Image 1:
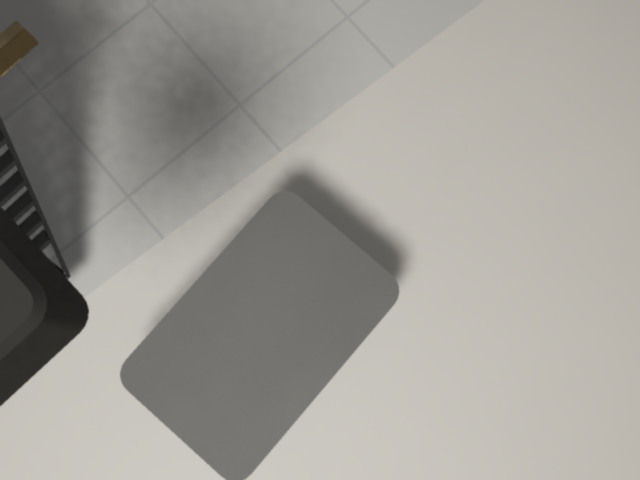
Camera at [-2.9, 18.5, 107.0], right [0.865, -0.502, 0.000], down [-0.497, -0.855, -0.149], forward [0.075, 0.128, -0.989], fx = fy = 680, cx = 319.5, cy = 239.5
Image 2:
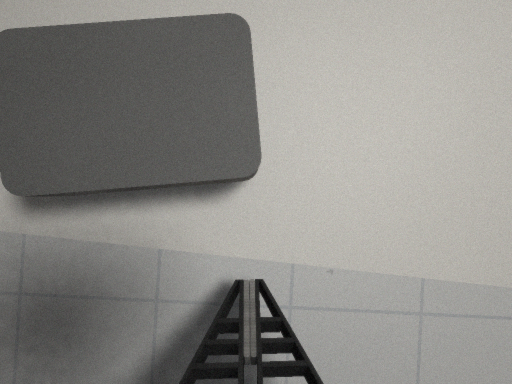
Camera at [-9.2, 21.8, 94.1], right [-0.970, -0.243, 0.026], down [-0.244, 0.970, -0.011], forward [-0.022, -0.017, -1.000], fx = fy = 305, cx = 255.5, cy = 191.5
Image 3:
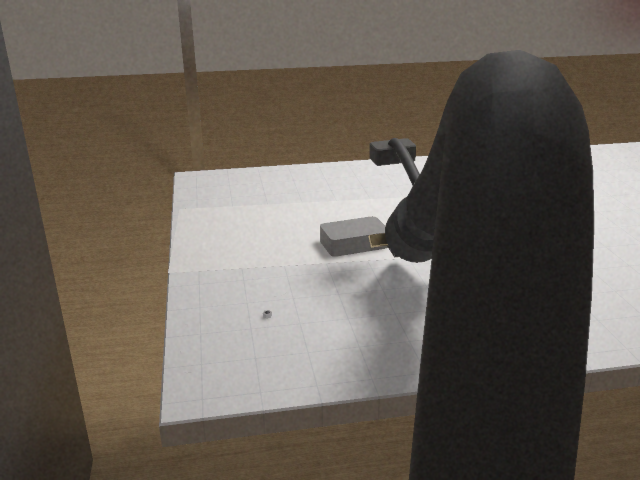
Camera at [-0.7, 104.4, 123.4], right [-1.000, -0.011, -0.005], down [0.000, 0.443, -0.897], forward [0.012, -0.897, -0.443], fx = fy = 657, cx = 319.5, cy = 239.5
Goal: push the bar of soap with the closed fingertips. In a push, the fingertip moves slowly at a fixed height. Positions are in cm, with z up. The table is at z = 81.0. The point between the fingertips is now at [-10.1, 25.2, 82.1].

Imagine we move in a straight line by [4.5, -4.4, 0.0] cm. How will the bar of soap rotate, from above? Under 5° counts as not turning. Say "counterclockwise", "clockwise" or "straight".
straight

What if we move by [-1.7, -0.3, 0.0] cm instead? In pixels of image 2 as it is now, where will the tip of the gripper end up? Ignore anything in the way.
[294, 287]

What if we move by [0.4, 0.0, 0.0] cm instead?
[240, 282]

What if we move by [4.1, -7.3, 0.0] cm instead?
[194, 78]

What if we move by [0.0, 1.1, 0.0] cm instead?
[242, 313]
